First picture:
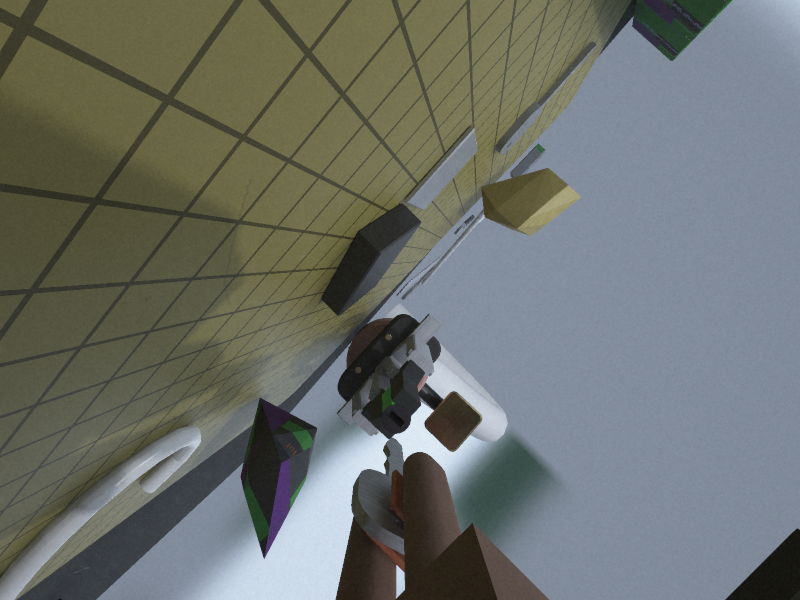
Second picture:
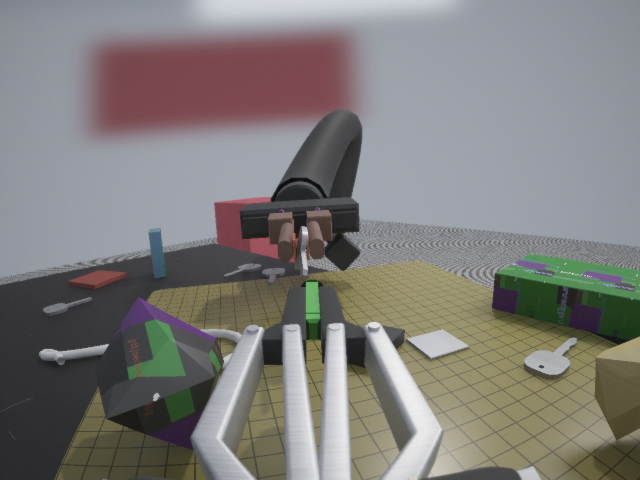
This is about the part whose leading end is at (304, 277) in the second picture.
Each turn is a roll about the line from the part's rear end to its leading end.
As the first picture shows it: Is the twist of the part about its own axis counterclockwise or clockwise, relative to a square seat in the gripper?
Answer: counterclockwise
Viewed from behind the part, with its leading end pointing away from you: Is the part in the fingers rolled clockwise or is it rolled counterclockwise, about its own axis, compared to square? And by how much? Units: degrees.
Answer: counterclockwise, 14°
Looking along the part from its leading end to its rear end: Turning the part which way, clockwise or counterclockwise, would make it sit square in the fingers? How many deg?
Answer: counterclockwise, 14°
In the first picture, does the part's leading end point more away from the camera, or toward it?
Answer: away
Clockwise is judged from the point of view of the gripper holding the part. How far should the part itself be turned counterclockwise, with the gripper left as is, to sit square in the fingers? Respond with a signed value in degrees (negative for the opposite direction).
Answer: -14
